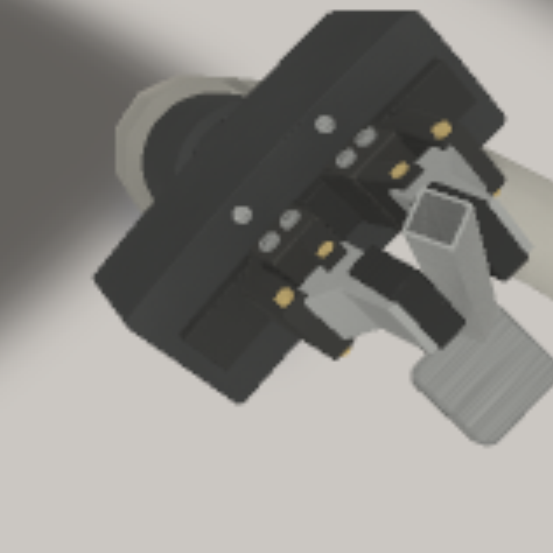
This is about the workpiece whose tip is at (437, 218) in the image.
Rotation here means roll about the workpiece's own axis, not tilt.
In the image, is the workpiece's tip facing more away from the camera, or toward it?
toward
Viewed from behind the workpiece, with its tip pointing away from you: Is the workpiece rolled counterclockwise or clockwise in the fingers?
clockwise
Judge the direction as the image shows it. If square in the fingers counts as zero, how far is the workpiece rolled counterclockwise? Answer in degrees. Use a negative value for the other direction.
+19
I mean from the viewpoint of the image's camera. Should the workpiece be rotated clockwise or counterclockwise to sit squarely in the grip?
clockwise
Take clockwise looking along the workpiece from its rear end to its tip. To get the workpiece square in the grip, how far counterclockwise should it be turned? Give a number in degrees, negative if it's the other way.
+19
